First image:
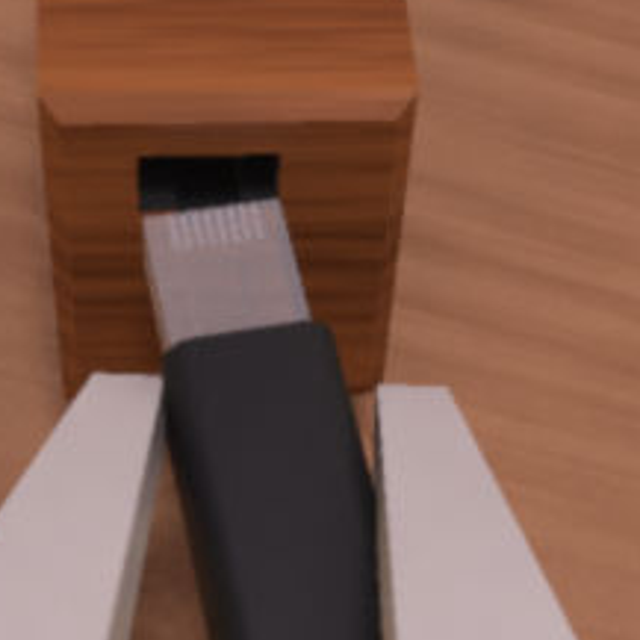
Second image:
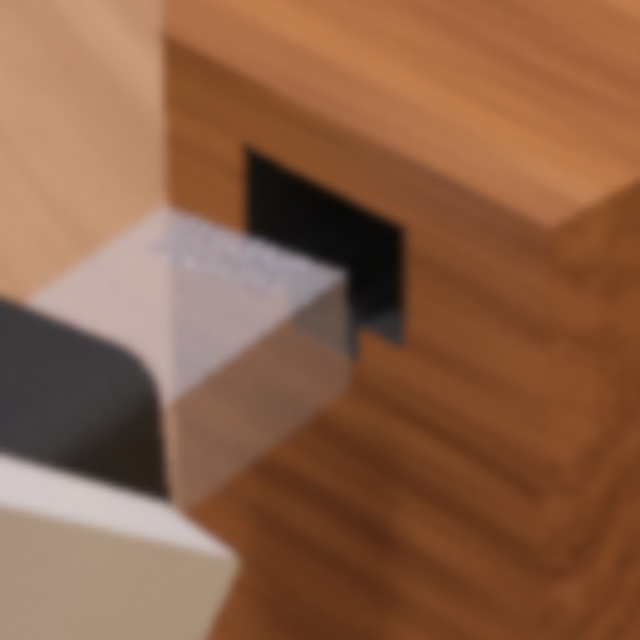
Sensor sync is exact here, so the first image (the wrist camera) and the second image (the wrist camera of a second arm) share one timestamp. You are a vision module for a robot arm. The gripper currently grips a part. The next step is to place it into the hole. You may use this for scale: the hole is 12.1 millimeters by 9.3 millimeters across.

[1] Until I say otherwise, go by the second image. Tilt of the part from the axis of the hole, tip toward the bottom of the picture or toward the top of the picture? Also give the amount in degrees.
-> 8° up
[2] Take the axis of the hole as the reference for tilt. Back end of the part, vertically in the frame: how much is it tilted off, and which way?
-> 8°, down
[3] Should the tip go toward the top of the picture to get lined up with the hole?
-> yes
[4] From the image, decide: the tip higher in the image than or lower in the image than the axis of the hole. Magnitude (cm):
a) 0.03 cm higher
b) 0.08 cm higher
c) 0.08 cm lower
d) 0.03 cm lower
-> c
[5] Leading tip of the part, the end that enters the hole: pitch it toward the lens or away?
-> Toward the lens
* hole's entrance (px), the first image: [208, 183]
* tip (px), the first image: [210, 230]
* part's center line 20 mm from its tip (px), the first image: [257, 426]
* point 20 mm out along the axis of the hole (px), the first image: [219, 369]
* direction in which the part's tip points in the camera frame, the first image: [-0.24, -0.84, 0.49]
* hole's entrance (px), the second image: [323, 246]
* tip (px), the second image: [260, 294]
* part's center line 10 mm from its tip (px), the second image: [134, 385]
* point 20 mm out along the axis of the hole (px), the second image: [24, 386]
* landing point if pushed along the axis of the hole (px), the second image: [322, 264]
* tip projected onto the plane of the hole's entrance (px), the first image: [208, 191]
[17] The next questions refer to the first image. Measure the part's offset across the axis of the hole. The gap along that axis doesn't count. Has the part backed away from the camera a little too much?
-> Yes
